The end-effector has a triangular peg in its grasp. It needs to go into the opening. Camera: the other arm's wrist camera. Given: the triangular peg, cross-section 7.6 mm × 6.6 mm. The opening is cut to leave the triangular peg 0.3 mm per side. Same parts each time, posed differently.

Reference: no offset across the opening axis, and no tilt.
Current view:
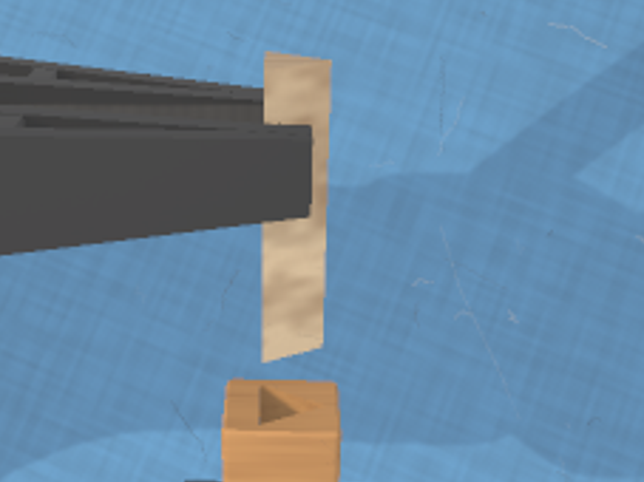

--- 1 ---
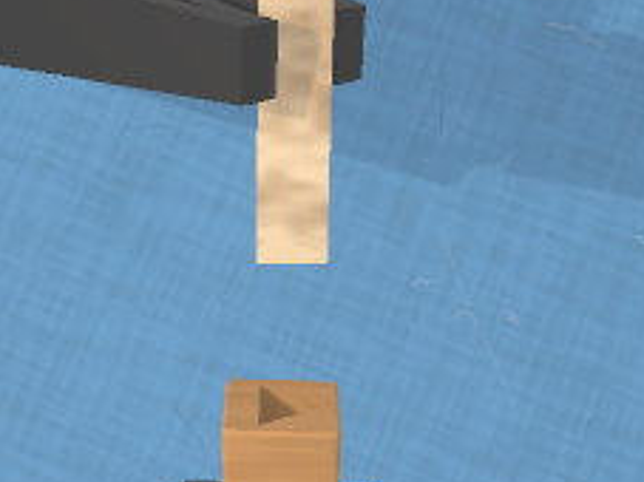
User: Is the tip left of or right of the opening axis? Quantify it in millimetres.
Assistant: right, 0.7 mm
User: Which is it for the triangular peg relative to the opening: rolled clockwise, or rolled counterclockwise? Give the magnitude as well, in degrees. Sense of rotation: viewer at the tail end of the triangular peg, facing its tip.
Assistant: clockwise, 26 deg
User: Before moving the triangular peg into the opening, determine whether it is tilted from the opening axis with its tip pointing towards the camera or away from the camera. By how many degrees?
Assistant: towards, 7 deg
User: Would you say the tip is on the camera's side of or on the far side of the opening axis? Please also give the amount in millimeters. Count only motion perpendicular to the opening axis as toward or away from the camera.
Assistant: far side, 3.9 mm
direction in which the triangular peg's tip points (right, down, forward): [0.01, 0.95, 0.30]

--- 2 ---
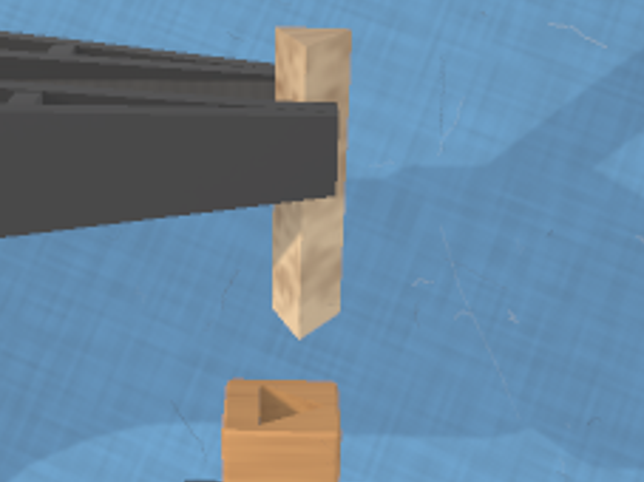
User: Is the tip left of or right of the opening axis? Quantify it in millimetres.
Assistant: right, 2.2 mm
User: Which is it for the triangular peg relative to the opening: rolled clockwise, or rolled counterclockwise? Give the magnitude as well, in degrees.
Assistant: counterclockwise, 23 deg
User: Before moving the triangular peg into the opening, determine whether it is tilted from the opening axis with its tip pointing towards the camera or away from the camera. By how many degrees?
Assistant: away, 3 deg
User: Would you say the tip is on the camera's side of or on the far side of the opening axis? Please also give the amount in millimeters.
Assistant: far side, 1.2 mm
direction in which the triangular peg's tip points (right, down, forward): [0.02, 0.89, 0.45]

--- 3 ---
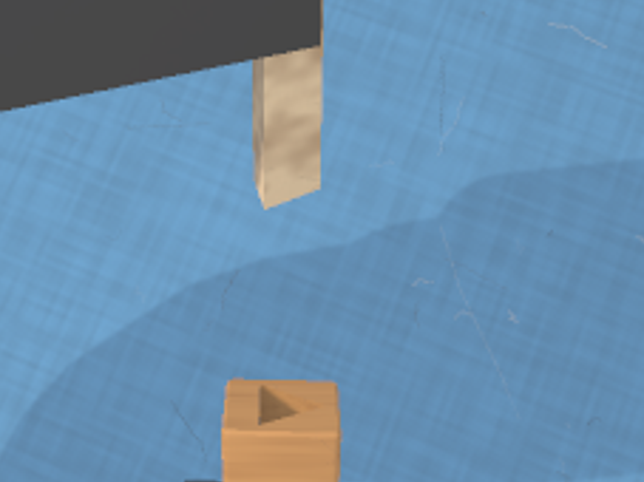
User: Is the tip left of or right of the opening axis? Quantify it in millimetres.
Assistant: left, 0.6 mm
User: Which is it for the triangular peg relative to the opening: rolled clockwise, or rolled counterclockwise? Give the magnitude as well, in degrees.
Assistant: counterclockwise, 10 deg
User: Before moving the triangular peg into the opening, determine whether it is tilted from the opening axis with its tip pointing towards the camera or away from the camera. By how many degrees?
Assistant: away, 5 deg
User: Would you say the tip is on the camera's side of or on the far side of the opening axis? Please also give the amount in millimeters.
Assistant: far side, 2.8 mm
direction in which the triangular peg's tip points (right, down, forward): [0.03, 0.87, 0.49]

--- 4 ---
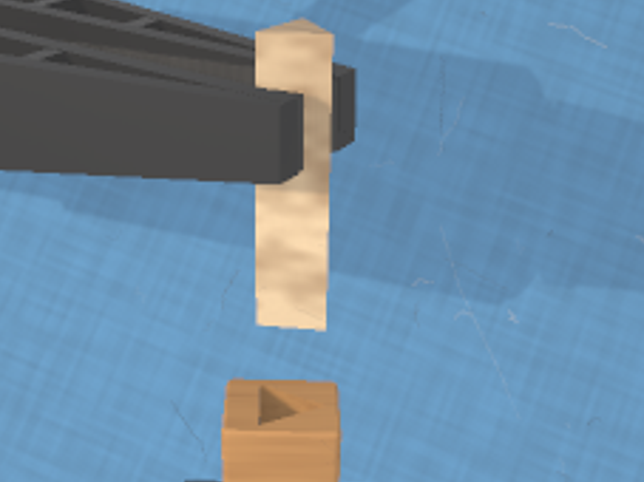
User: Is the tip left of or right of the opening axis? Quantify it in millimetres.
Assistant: right, 1.2 mm
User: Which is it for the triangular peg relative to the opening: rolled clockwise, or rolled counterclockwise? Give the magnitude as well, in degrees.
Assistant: clockwise, 38 deg
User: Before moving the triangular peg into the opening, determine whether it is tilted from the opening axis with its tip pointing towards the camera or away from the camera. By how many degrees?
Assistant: 0 deg
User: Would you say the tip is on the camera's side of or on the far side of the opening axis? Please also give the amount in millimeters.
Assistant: far side, 0.9 mm
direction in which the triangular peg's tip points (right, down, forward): [0.02, 0.91, 0.41]

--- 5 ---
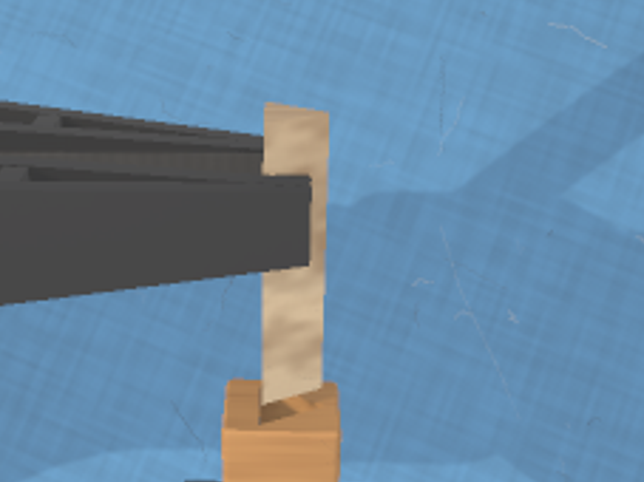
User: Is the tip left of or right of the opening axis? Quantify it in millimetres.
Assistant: 0.0 mm
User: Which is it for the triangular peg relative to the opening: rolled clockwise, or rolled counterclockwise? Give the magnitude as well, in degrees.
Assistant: 0 deg
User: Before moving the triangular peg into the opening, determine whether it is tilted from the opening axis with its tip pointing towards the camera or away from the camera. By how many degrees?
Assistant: 0 deg
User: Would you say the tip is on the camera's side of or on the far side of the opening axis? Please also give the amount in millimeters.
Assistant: far side, 0.3 mm
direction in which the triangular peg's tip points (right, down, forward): [0.02, 0.91, 0.41]

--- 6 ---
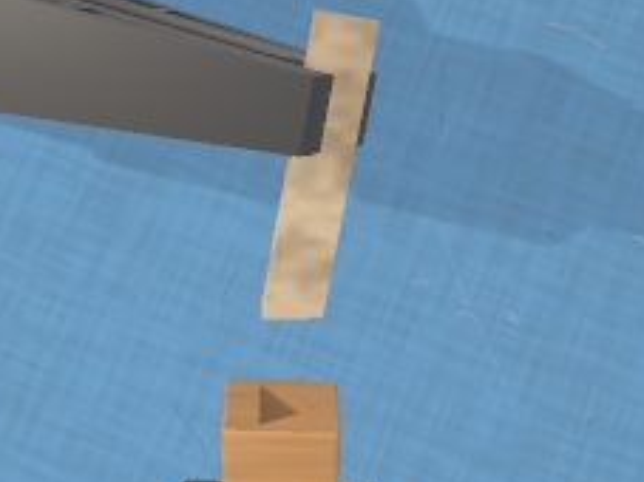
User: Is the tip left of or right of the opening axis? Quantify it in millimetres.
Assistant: 0.0 mm
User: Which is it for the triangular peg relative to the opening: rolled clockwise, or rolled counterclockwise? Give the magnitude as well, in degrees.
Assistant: counterclockwise, 1 deg
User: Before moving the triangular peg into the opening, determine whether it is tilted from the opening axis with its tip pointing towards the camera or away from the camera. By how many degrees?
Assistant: towards, 9 deg
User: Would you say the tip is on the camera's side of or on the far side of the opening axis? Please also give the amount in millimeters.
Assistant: 0.0 mm
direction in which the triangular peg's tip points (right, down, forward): [-0.15, 0.95, 0.27]

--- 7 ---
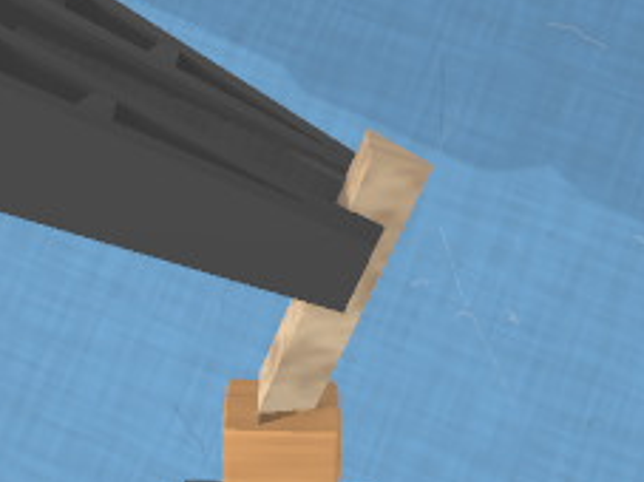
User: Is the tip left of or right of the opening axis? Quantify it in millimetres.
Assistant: left, 0.5 mm
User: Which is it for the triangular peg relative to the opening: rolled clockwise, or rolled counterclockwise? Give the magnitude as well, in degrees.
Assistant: 0 deg
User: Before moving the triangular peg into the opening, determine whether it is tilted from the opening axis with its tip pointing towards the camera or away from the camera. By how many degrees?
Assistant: away, 8 deg
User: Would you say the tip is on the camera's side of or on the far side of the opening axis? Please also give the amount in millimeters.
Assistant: camera's side, 1.9 mm
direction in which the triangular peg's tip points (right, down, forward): [-0.30, 0.80, 0.52]
